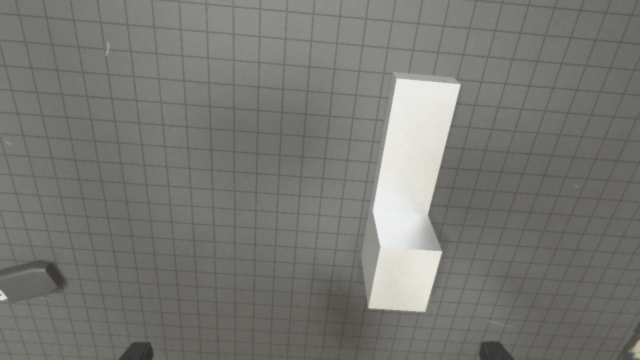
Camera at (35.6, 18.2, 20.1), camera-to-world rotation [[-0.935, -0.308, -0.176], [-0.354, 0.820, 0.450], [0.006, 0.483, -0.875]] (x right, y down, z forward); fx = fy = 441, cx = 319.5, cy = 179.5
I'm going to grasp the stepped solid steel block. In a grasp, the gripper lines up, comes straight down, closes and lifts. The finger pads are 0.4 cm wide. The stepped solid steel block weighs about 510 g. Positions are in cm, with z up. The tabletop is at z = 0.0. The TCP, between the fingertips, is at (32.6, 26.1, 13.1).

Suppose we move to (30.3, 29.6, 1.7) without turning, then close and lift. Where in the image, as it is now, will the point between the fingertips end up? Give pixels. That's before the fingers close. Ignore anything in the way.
(335, 221)

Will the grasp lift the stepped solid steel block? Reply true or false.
false
